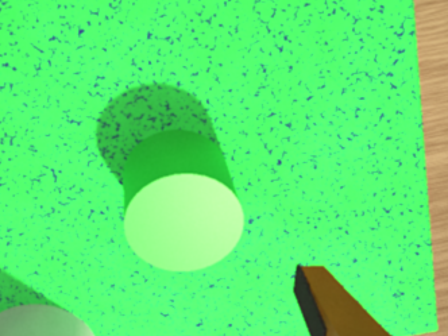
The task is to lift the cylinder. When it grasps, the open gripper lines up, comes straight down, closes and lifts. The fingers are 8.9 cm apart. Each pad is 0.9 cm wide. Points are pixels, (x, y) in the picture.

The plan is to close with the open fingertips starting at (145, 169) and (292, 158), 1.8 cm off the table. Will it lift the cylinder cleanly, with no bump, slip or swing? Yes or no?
No
